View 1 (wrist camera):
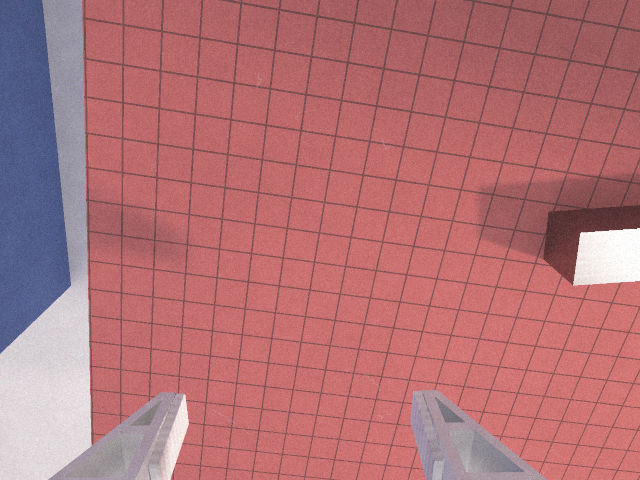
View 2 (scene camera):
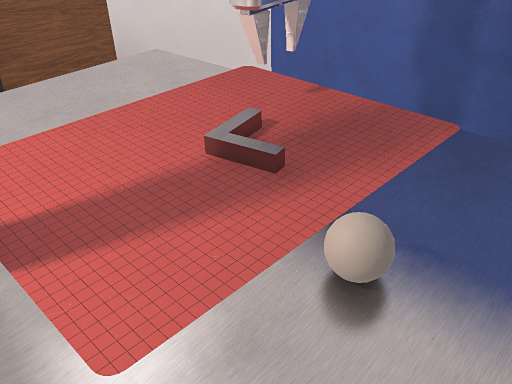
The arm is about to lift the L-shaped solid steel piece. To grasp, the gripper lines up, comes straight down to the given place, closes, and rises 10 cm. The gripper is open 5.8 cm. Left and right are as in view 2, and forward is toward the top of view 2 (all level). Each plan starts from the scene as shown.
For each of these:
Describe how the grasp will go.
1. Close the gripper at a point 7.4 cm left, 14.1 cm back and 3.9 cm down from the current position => A finger hits the L-shaped solid steel piece on the way in.
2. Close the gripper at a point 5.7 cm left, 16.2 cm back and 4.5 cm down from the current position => It's held firmly, and lifts cleanly.
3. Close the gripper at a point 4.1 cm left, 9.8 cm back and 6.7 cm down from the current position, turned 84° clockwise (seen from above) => A finger hits the table on the way in.
